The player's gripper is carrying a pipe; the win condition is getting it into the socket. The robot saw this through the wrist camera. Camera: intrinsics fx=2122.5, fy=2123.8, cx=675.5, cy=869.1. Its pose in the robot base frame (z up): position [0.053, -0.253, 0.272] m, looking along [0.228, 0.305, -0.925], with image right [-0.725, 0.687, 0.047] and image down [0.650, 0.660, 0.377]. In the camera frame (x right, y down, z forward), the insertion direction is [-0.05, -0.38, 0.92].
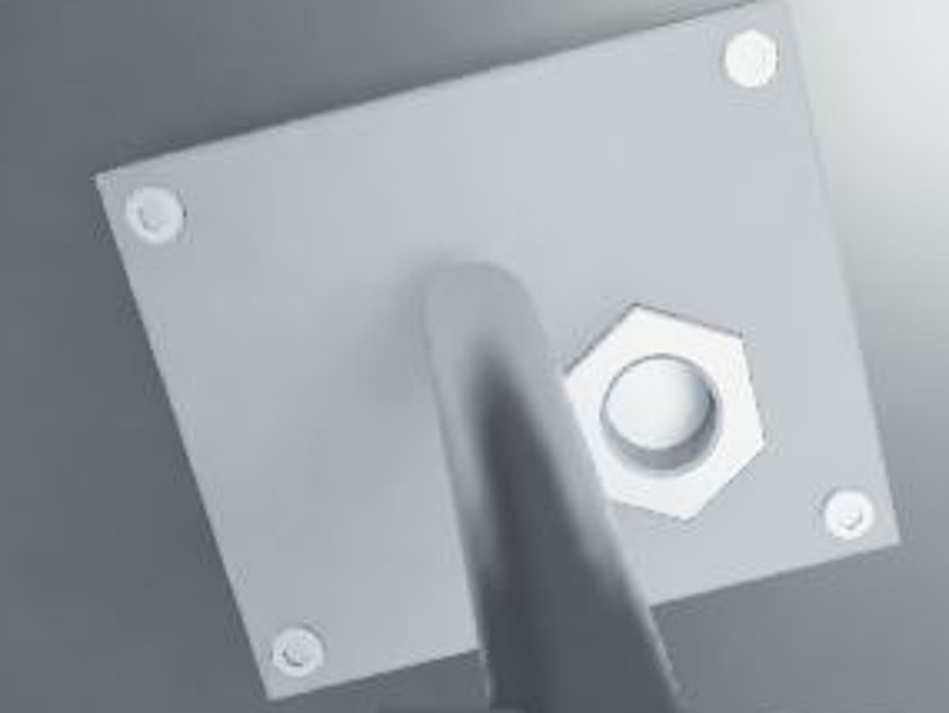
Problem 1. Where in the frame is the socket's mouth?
x=662, y=416
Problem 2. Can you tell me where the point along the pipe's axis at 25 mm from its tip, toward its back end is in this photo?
x=497, y=386
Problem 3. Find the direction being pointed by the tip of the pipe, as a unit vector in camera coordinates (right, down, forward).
[-0.15, -0.48, 0.87]
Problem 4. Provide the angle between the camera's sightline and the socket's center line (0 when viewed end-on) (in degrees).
10
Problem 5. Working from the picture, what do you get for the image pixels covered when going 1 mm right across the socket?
8.6
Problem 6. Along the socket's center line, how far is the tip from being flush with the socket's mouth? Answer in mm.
Unclear from nearly end-on: roughly 0 to 20 mm. A side view would help.
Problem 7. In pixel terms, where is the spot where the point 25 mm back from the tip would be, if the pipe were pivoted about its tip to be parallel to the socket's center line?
x=469, y=357
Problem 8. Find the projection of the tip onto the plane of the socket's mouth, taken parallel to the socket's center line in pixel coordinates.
x=484, y=305
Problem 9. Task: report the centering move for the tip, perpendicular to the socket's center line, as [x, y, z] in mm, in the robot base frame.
[-5.9, 23.2, 0.0]
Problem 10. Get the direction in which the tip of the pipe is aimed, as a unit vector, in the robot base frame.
[0.00, -0.15, -0.99]
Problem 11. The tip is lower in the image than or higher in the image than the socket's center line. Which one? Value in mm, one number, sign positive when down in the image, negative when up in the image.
-12.7
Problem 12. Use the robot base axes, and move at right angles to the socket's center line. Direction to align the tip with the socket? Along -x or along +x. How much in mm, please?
5.9 mm -x
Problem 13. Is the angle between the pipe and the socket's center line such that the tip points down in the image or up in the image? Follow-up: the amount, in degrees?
7 degrees up
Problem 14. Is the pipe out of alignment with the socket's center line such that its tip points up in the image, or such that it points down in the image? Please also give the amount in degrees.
7 degrees up
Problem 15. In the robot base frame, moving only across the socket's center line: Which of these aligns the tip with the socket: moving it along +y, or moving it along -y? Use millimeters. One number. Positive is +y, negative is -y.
+23.2
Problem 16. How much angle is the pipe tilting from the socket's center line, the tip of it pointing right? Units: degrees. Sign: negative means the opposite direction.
-6
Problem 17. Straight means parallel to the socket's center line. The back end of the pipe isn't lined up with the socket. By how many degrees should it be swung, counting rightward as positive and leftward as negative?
-6°
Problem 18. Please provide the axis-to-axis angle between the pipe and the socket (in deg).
9
